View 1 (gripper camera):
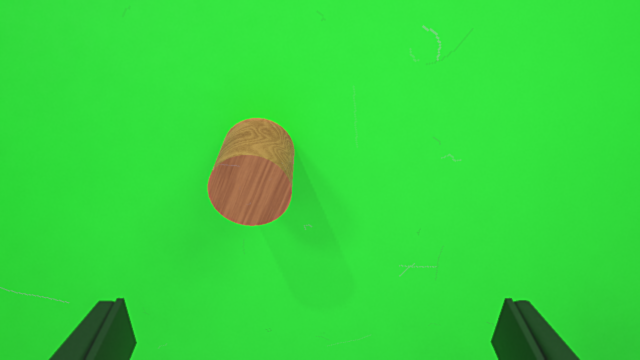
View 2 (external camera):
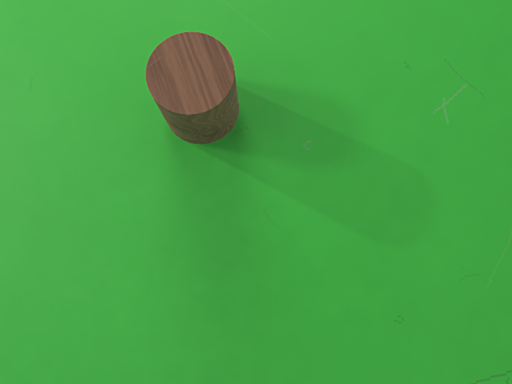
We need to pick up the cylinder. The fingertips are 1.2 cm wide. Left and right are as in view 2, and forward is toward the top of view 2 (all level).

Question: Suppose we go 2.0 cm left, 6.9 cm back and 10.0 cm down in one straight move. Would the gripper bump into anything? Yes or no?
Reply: Yes
